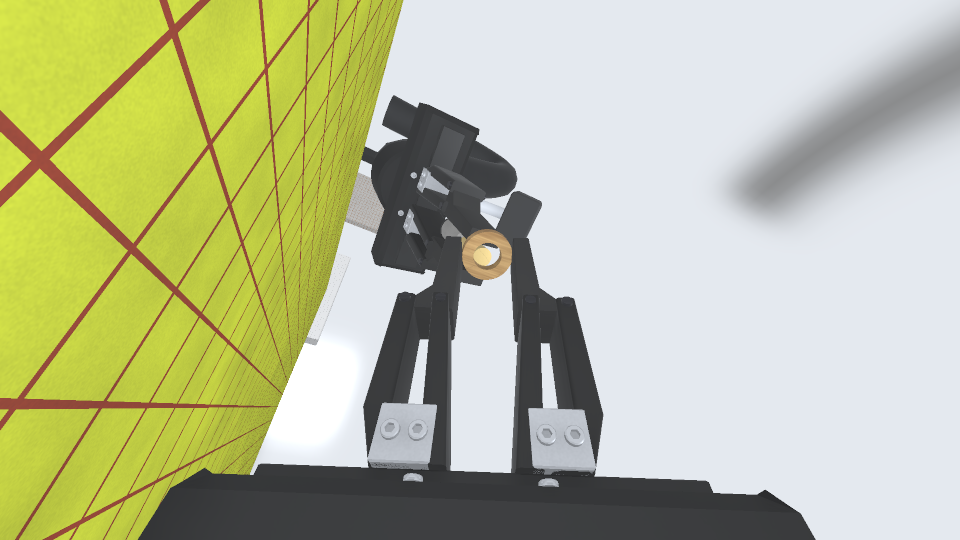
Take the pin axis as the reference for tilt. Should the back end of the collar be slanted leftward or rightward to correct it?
It should be slanted rightward.
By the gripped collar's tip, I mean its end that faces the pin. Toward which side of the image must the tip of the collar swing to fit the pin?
Left
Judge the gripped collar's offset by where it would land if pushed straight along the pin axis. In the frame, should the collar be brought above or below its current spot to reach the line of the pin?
Below
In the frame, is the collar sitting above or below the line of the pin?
Above
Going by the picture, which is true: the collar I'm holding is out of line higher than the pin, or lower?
higher
